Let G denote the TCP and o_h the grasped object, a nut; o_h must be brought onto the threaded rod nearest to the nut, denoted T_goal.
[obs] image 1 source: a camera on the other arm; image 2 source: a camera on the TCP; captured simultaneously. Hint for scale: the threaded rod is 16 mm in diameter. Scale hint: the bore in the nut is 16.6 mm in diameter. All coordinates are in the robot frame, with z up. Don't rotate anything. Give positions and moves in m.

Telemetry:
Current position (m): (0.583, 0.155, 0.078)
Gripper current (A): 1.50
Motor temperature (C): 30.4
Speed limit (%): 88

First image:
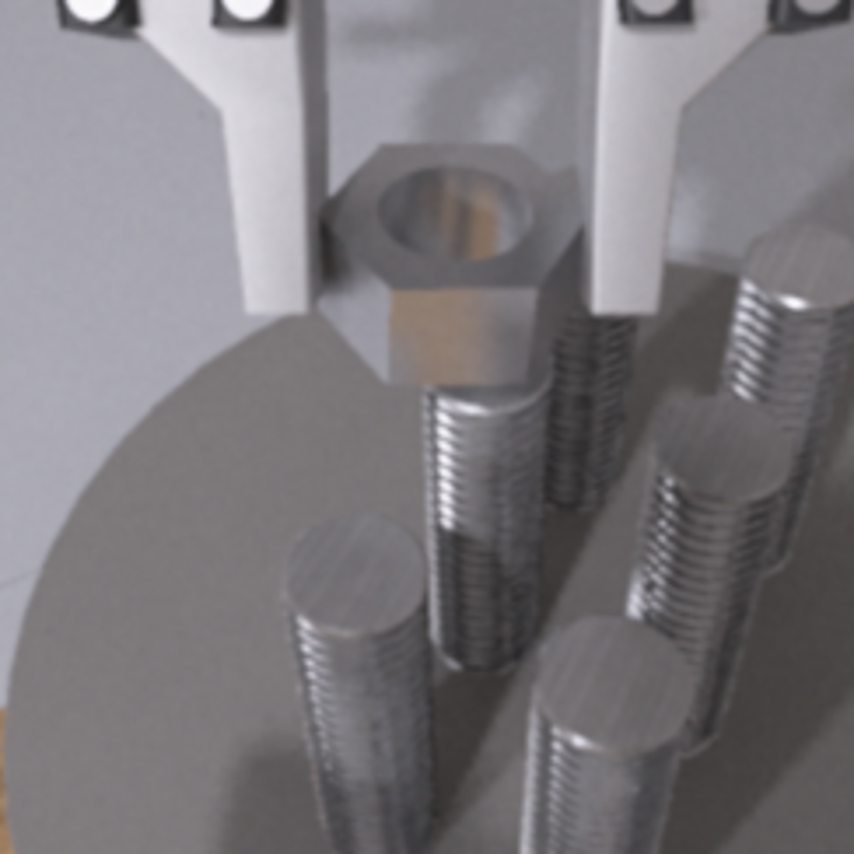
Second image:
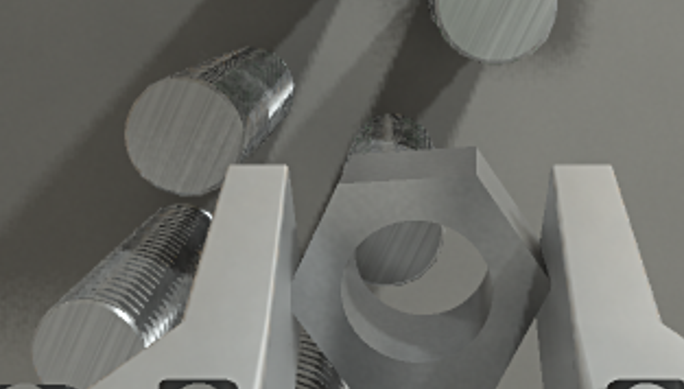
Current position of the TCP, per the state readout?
(0.583, 0.155, 0.078)
